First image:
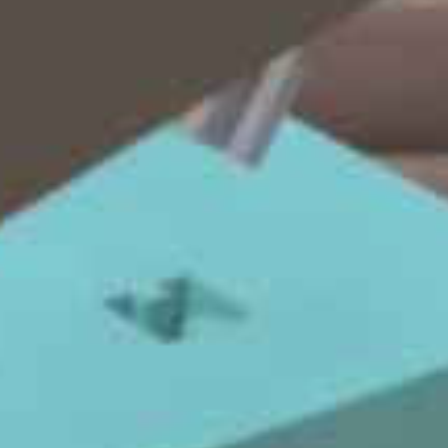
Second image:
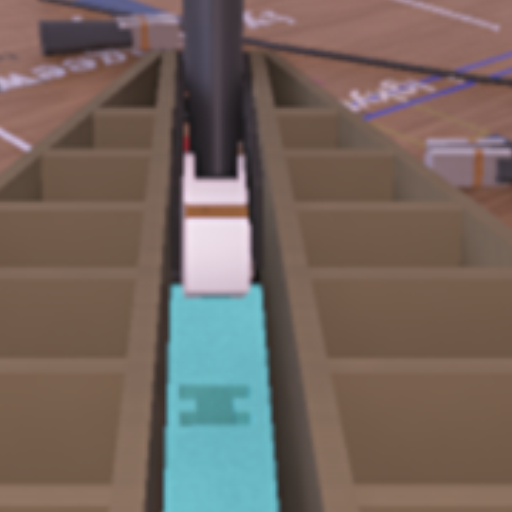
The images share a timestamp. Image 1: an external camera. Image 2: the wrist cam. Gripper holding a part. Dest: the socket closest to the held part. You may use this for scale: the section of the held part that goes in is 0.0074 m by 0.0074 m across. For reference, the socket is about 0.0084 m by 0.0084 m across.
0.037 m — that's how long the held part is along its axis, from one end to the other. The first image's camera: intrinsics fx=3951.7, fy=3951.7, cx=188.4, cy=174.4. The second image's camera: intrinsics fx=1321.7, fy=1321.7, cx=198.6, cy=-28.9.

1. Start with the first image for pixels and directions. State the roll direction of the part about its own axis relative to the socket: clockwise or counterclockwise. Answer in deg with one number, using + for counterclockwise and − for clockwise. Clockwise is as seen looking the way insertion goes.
2
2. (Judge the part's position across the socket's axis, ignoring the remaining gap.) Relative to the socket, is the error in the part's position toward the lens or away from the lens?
Away from the lens
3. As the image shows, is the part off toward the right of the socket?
Yes
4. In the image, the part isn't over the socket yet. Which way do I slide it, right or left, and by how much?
Left, 1 mm
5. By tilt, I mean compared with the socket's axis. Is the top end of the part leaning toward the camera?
No
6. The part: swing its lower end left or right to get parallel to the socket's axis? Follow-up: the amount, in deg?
Right, 26 degrees
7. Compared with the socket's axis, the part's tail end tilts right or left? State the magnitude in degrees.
Right, 26 degrees
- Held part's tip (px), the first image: (194, 138)
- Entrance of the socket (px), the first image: (178, 307)
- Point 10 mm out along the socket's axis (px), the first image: (179, 187)
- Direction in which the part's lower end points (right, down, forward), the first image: [-0.46, 0.89, 0.04]
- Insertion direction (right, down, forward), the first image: [-0.01, 0.91, 0.42]
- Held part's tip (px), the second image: (215, 296)
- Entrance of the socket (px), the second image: (215, 404)
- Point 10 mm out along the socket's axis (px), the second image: (215, 329)
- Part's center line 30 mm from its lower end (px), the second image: (213, 52)
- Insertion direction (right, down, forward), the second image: [0.00, 0.97, 0.26]
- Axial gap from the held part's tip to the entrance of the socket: 14 mm
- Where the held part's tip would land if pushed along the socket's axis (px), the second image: (215, 398)
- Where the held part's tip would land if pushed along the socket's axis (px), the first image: (192, 303)
